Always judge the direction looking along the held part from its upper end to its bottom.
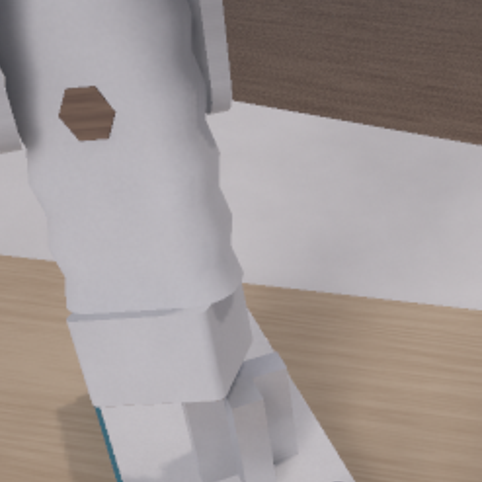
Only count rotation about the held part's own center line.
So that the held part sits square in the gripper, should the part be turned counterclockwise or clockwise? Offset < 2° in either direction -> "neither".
Counterclockwise
